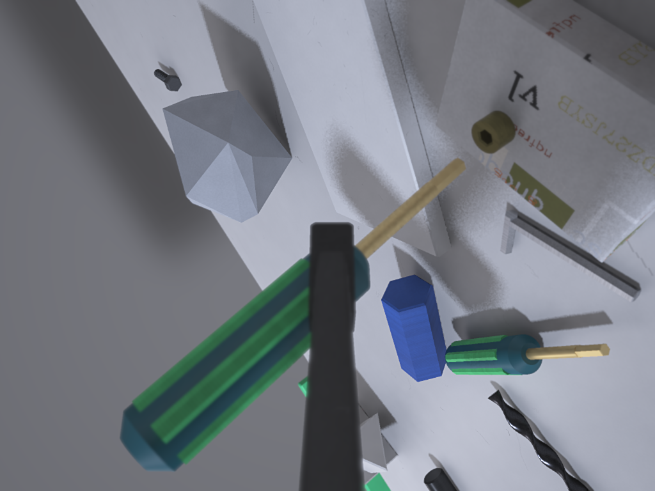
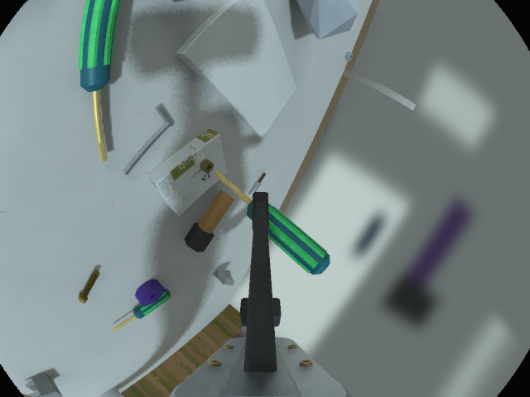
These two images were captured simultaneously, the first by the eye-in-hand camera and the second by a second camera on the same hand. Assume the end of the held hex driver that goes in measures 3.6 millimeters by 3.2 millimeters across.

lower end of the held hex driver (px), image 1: [460, 163]
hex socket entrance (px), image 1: [485, 137]
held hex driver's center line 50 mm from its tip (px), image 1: [298, 308]
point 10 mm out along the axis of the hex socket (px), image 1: [453, 158]
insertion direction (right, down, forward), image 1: [0.78, -0.53, 0.33]
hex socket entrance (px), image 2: [209, 167]
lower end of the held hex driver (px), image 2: [215, 172]
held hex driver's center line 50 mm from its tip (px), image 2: [272, 222]
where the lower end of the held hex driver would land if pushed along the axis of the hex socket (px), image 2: [207, 166]
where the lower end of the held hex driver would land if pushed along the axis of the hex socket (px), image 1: [485, 146]
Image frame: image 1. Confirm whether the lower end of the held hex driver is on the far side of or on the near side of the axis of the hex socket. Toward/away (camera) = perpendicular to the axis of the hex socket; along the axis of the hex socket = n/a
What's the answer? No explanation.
far side
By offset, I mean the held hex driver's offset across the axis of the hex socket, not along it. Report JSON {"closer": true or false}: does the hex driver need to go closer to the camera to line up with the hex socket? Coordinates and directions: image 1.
{"closer": true}
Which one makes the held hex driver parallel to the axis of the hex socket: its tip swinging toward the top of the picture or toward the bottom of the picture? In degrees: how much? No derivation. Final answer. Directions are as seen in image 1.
down, 6°
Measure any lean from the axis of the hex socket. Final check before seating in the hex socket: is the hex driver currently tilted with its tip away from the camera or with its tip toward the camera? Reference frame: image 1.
It is tilted with its tip 3° away from the camera.
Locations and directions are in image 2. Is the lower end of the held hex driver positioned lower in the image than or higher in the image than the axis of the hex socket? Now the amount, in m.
higher, 0.0002 m
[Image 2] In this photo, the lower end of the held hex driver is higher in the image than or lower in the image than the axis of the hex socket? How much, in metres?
higher, 0.0002 m
